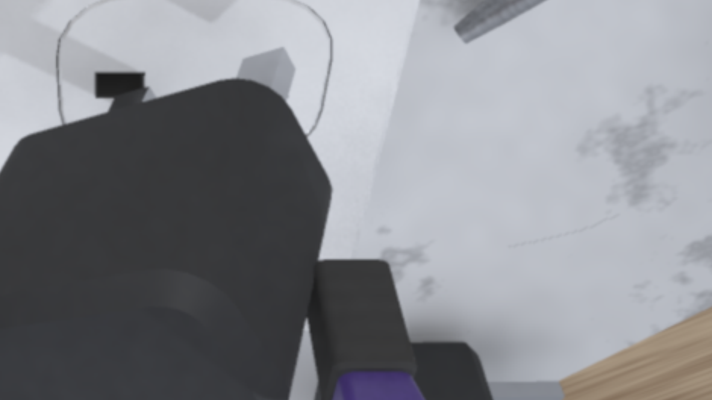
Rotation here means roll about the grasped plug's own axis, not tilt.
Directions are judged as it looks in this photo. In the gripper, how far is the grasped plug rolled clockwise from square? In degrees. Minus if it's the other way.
-31

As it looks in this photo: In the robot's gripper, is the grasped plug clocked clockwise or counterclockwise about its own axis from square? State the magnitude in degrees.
counterclockwise, 31°
